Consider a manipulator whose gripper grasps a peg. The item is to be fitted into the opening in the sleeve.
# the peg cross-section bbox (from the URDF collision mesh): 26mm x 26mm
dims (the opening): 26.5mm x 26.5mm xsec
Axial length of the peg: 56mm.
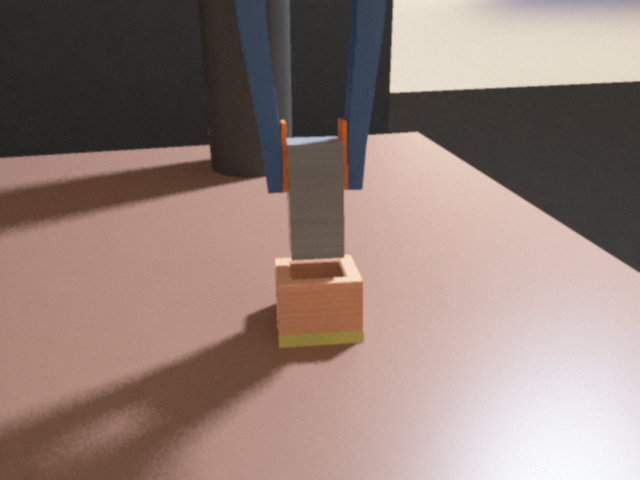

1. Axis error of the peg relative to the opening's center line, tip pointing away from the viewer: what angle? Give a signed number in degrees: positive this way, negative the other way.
0.5
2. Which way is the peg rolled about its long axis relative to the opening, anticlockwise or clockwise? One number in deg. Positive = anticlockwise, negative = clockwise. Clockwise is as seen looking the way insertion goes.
0.0
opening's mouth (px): [316, 269]
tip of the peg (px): [315, 251]
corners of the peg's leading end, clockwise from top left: [288, 245], [337, 242], [344, 258], [291, 260]
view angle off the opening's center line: 70.7°
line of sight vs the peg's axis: 71.9°
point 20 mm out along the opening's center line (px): [315, 231]
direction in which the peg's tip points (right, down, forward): [0.02, 0.96, 0.29]
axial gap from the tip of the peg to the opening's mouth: 9.5 mm
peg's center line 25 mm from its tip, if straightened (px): [314, 203]
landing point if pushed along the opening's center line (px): [316, 268]
